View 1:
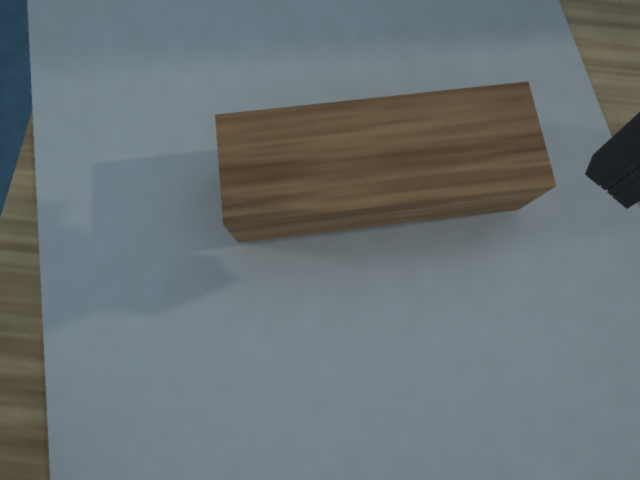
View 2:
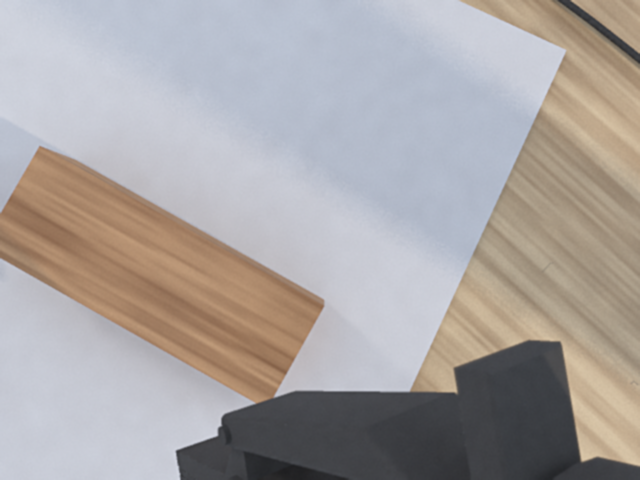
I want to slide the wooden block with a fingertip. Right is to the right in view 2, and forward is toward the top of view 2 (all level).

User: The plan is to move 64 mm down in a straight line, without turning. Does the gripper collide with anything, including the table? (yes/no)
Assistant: yes
